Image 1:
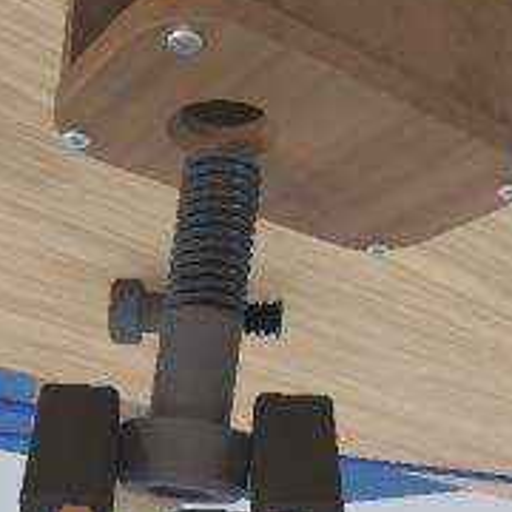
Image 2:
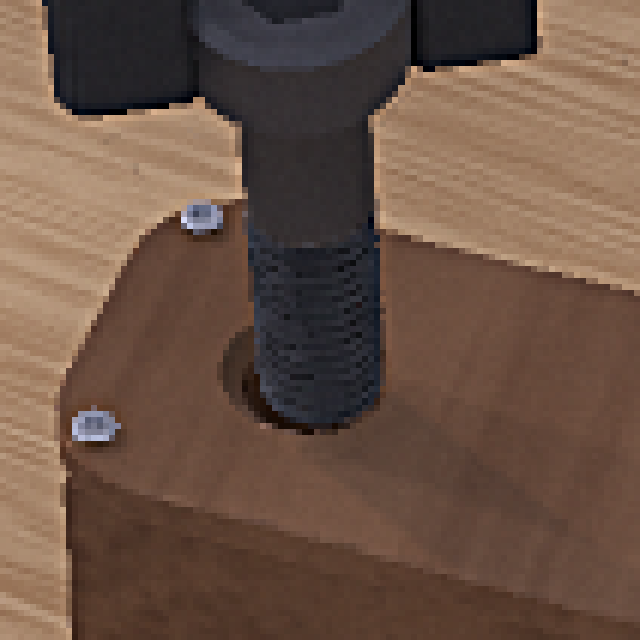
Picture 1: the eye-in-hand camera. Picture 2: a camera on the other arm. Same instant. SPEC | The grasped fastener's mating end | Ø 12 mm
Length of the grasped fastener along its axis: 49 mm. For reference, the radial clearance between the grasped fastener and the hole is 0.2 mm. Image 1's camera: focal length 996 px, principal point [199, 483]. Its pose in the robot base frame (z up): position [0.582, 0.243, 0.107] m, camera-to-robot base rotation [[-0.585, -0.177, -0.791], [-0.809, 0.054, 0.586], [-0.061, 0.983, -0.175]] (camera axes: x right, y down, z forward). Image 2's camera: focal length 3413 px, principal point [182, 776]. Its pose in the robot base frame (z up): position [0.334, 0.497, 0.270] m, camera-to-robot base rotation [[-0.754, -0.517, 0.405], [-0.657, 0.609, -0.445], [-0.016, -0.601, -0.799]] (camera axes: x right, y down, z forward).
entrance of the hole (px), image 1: [222, 131]
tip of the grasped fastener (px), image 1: [223, 167]
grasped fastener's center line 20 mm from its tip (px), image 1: [206, 296]
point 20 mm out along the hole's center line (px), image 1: [214, 263]
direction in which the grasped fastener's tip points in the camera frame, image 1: [0.13, -0.98, 0.16]
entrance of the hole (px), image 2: [306, 371]
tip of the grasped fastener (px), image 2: [322, 381]
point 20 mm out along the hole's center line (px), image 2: [309, 218]
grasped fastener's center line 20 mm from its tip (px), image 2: [311, 230]
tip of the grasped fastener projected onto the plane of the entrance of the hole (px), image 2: [321, 404]
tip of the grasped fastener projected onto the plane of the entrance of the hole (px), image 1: [224, 147]
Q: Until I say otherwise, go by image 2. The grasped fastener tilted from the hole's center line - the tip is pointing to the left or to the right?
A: right
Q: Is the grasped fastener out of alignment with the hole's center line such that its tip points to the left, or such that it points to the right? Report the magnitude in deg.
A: 4° right
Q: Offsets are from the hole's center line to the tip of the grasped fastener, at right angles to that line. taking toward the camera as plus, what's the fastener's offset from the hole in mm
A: +4.2 mm
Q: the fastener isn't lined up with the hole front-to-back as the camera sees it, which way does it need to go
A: back, away from the camera
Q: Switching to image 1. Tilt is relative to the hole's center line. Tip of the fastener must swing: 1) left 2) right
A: 1
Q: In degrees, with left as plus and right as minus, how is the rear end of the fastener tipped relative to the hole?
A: +4°
